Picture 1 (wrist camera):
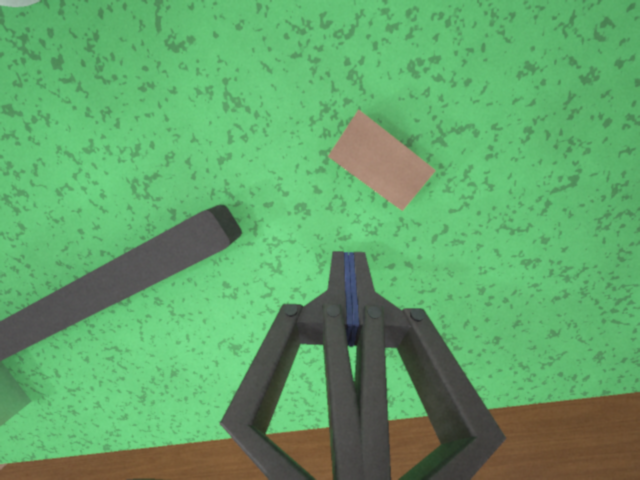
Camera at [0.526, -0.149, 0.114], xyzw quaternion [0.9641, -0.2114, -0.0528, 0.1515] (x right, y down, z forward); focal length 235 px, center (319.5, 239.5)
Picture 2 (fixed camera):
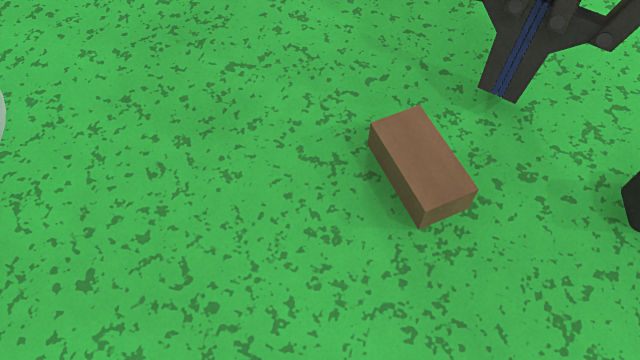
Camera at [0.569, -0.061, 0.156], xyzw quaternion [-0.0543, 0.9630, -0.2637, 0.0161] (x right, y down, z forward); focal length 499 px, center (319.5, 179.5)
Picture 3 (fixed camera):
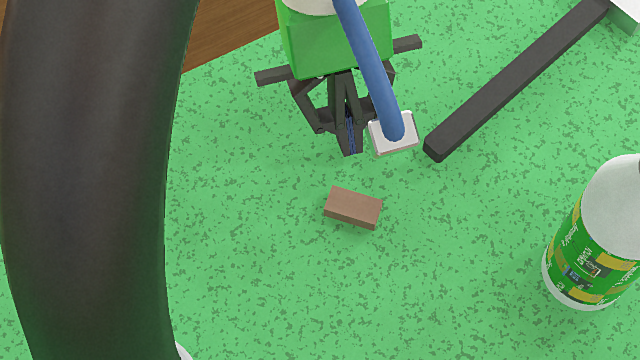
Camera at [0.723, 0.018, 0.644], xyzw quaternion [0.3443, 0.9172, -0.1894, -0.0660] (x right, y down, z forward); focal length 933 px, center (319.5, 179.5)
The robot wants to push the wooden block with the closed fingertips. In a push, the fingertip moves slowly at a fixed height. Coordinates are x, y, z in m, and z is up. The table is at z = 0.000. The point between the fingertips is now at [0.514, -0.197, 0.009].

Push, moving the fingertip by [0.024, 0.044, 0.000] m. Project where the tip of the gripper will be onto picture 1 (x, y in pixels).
[359, 156]

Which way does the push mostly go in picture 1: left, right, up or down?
up

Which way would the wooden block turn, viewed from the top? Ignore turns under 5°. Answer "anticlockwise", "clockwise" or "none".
clockwise

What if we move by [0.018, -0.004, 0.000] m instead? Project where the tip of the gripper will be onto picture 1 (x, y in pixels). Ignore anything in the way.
[385, 259]

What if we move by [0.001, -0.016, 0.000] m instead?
[362, 291]

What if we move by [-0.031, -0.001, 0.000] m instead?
[292, 289]
